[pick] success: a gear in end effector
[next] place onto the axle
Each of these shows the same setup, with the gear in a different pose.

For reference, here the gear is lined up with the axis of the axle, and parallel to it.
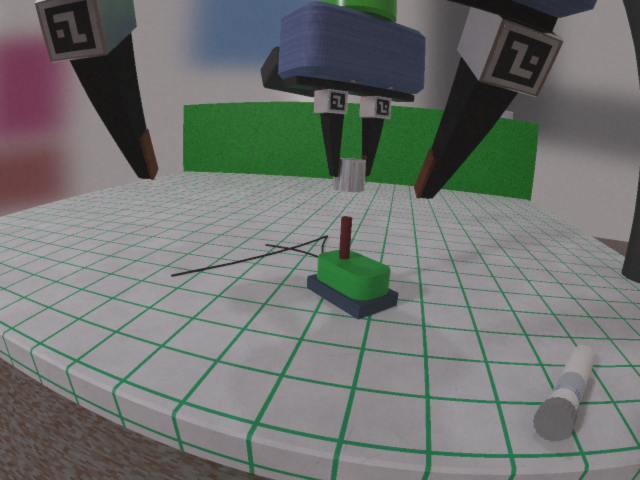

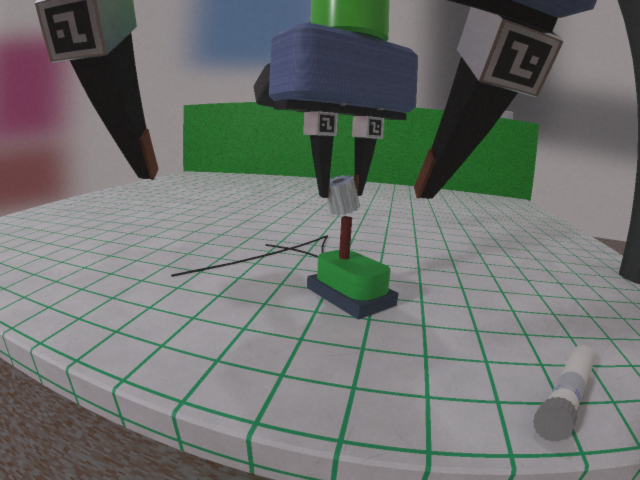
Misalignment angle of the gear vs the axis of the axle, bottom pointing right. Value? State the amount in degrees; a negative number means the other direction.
16
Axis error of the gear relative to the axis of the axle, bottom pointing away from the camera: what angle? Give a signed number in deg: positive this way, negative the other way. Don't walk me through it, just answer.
12
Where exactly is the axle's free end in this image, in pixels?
(346, 217)
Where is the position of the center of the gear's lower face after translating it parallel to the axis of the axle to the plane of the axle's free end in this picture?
(344, 216)
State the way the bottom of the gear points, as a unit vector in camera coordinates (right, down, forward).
[0.25, 0.86, 0.44]

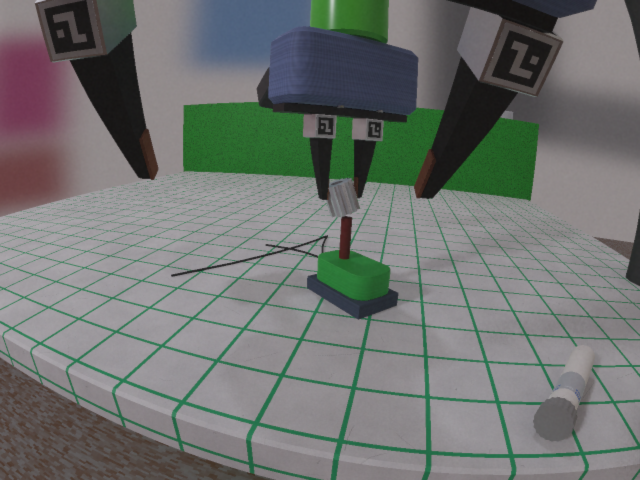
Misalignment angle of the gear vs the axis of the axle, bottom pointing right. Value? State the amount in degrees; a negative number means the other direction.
19
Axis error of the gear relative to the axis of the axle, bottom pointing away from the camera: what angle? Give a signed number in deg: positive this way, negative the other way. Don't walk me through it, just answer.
5
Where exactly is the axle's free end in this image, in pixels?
(346, 217)
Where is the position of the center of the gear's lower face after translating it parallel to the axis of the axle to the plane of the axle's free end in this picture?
(345, 216)
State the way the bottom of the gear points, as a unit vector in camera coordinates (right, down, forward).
[0.30, 0.90, 0.32]

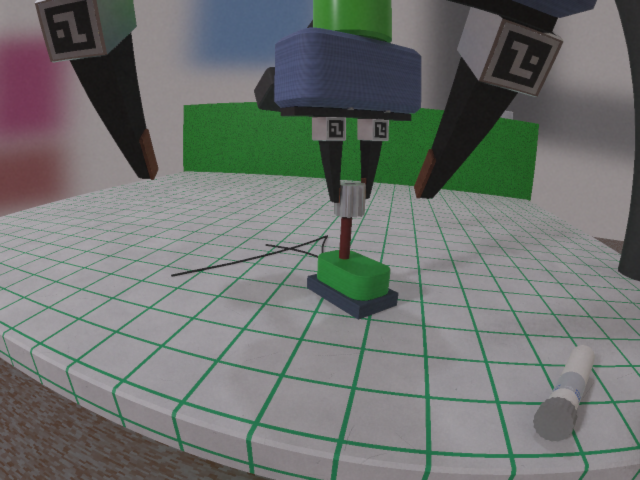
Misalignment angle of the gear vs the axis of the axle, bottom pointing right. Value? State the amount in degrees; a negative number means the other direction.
2
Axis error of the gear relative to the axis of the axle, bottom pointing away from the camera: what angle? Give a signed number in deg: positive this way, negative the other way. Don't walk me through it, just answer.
1
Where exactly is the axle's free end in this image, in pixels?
(346, 217)
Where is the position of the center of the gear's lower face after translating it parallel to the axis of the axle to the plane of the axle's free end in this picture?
(349, 217)
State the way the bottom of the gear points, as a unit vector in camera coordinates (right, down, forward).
[0.00, 0.95, 0.30]

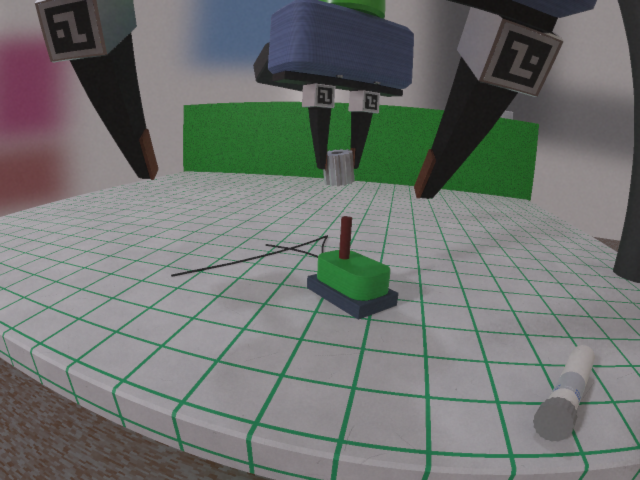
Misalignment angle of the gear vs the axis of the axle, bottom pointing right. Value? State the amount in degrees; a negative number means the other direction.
8
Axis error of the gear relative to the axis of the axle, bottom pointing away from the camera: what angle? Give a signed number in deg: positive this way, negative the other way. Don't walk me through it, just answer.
9
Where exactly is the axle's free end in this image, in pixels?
(346, 217)
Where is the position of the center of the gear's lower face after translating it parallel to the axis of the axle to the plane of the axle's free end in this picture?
(337, 214)
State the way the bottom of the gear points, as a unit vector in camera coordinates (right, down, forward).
[0.10, 0.90, 0.42]

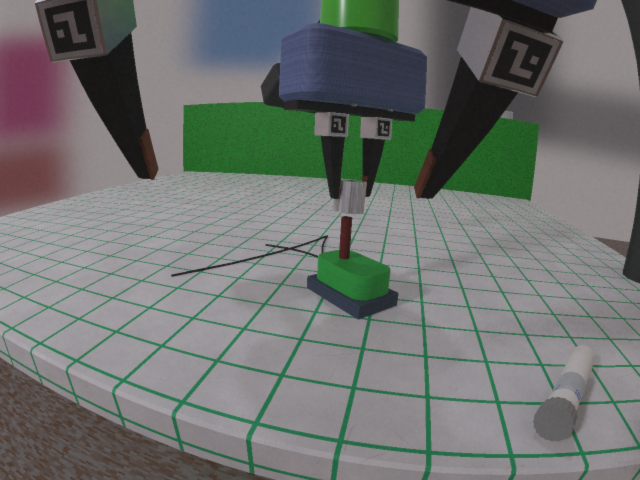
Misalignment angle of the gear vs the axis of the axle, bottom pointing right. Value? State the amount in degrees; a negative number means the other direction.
-2
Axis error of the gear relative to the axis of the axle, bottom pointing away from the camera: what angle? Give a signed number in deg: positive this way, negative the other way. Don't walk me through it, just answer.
-2
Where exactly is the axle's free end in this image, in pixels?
(346, 217)
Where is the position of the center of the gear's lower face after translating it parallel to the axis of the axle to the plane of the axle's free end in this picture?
(347, 217)
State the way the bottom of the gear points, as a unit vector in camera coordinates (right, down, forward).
[-0.08, 0.96, 0.26]

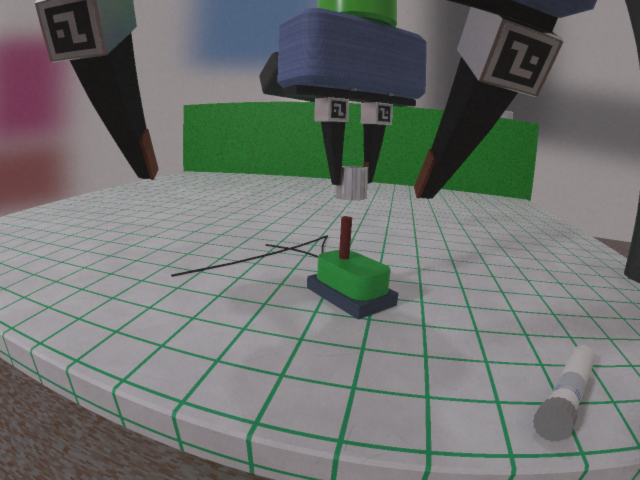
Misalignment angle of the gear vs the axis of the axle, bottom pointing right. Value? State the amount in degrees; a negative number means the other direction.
2
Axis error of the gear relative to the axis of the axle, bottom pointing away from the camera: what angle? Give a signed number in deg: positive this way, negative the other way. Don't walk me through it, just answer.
-1
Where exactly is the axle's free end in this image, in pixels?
(346, 217)
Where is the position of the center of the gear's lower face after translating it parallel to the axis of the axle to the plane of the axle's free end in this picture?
(349, 218)
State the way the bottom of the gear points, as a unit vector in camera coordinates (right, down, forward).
[-0.01, 0.97, 0.26]

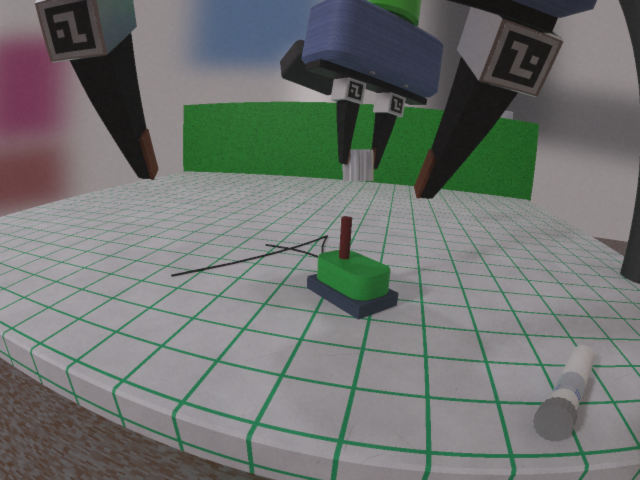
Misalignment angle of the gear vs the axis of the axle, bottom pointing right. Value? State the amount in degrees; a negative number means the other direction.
4
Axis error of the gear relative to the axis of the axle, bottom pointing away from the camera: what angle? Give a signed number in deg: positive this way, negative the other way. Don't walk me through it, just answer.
-5
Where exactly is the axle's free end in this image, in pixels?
(346, 217)
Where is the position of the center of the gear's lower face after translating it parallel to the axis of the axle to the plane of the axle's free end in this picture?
(355, 216)
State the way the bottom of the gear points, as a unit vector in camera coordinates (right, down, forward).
[0.02, 0.98, 0.19]
